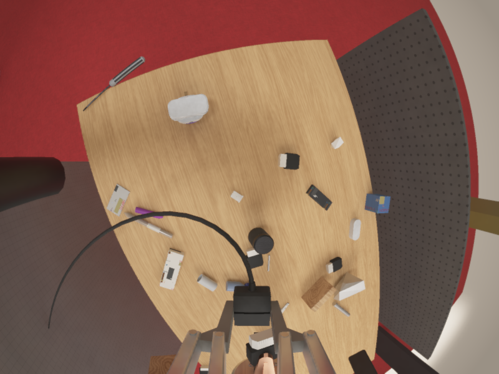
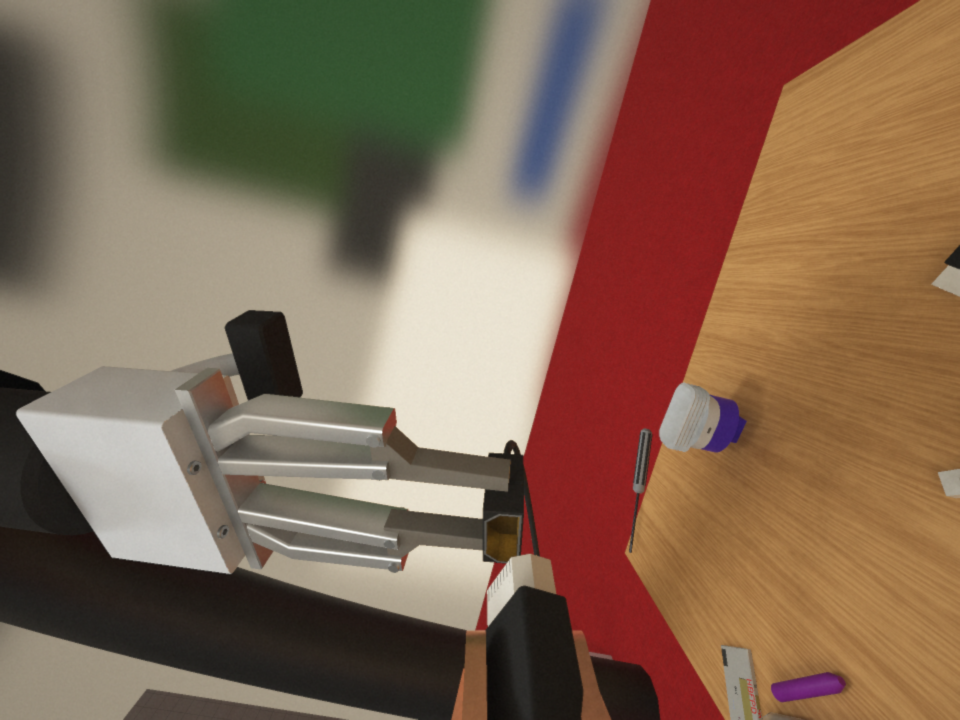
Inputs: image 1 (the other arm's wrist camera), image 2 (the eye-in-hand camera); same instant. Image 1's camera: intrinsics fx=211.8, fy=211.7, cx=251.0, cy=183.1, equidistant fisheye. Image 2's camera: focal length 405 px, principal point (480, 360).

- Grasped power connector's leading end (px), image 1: (264, 335)
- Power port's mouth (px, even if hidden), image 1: (252, 321)
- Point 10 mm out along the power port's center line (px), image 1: (251, 329)
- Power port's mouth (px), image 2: (502, 539)
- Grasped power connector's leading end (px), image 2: (515, 578)
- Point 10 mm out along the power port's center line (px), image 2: (500, 566)
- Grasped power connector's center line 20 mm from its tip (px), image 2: (521, 655)
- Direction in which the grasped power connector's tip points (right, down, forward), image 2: [0.00, -0.47, 0.88]
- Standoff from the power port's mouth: 20.3 mm
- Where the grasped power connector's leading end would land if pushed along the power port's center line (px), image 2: (515, 520)
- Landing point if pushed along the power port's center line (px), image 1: (264, 317)
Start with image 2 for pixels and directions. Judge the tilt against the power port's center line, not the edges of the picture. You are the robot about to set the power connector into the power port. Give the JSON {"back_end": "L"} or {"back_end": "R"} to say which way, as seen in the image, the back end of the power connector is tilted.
{"back_end": "R"}
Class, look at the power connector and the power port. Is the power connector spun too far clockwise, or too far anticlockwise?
clockwise
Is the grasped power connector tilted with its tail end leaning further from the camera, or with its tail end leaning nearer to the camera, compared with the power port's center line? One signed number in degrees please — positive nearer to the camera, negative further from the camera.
1
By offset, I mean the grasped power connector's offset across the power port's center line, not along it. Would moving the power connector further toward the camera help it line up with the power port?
No
